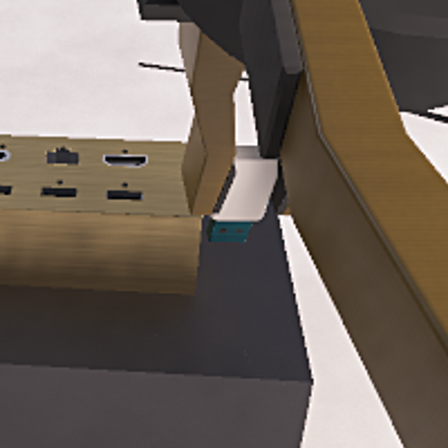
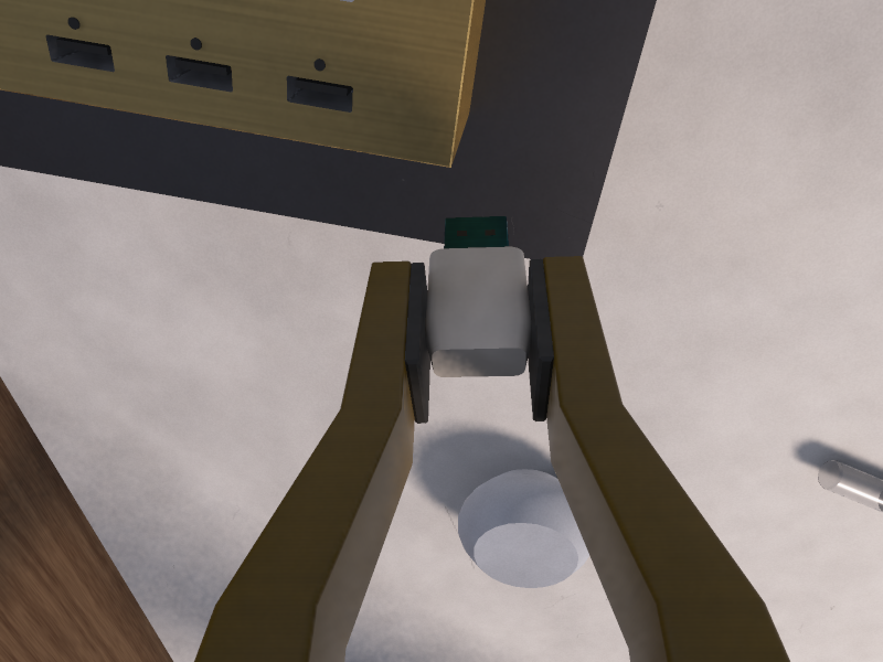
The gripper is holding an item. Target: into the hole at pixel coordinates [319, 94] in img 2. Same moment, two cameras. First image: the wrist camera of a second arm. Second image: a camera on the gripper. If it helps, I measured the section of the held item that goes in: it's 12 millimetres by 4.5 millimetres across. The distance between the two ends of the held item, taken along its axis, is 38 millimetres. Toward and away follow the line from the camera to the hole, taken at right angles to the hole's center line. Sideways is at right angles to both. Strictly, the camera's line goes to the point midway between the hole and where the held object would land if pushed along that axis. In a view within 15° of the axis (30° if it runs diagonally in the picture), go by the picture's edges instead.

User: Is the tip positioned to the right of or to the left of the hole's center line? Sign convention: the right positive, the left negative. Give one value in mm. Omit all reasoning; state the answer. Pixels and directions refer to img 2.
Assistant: 37.0
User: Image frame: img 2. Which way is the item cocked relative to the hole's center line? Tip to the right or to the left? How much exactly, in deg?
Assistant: 9° left
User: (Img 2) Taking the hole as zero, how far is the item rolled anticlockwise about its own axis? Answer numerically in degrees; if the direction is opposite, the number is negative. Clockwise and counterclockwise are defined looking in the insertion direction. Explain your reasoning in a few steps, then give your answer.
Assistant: Across its tip, its midline runs from (445, 226) to (506, 225)
Matched to the hole, that would run from (445, 222) to (505, 229)
So it's rolled about 10° anticlockwise
Answer: 10
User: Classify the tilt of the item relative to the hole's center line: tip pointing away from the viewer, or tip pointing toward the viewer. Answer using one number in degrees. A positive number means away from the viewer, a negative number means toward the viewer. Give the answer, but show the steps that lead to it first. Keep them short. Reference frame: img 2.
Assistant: Tip at (475, 225)
30 mm back along its center line: (478, 329)
If it were straight, that would be at (458, 308)
The difference has a component of 11.9 px away from the viewer
At about 5.26 px/mm, that's 11.9 / 5.26 = 2.3 mm
Its back end leans asin(2.3 / 30) = 4° that way, so its tip points toward the viewer
Answer: -4
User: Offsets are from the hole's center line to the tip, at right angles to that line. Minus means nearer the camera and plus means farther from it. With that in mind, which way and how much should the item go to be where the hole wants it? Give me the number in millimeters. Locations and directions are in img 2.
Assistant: -7.4 mm
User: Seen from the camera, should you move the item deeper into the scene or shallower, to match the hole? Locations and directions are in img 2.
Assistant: Shallower
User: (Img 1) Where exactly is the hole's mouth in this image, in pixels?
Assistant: (124, 195)
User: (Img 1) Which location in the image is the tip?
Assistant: (225, 237)
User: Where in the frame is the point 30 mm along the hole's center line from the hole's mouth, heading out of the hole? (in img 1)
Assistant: (127, 122)
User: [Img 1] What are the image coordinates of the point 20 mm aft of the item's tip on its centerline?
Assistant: (239, 194)
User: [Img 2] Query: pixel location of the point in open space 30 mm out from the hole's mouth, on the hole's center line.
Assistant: (260, 151)
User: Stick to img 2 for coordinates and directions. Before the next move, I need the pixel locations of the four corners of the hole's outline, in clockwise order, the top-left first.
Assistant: (286, 75), (353, 86), (352, 112), (287, 101)
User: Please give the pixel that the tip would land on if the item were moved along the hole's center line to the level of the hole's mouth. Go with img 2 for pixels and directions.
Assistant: (476, 223)
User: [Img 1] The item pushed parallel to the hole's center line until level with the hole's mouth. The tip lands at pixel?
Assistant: (225, 239)
